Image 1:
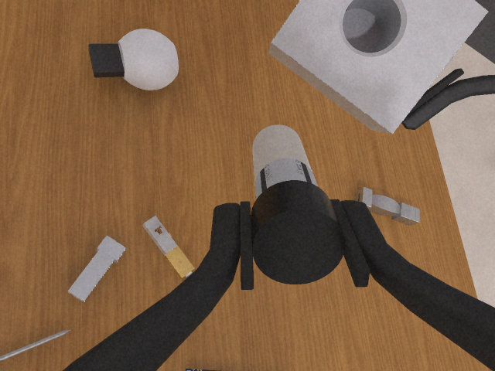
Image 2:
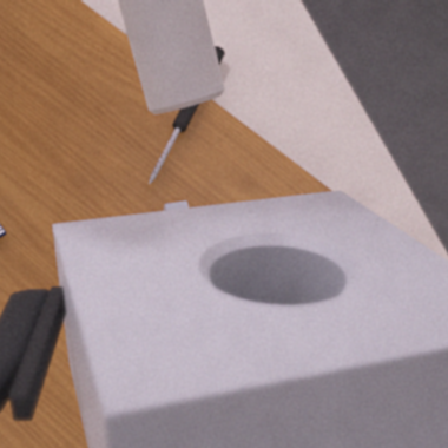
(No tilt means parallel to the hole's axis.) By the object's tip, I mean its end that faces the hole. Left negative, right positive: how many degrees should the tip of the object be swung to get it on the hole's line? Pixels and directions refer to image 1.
2°
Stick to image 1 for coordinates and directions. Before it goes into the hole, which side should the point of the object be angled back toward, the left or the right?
It should be angled back toward the right.
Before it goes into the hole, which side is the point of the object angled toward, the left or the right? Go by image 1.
It's angled toward the left.
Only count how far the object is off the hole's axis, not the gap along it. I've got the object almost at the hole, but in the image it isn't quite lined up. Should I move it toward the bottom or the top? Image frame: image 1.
top
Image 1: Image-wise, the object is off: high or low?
Low
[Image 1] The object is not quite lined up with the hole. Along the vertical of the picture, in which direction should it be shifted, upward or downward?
Upward
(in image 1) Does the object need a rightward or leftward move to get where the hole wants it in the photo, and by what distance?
Rightward, 32.3 mm
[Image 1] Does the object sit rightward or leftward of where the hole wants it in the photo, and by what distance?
Leftward, 32.3 mm
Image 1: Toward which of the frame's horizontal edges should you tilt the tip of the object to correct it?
Toward the bottom edge
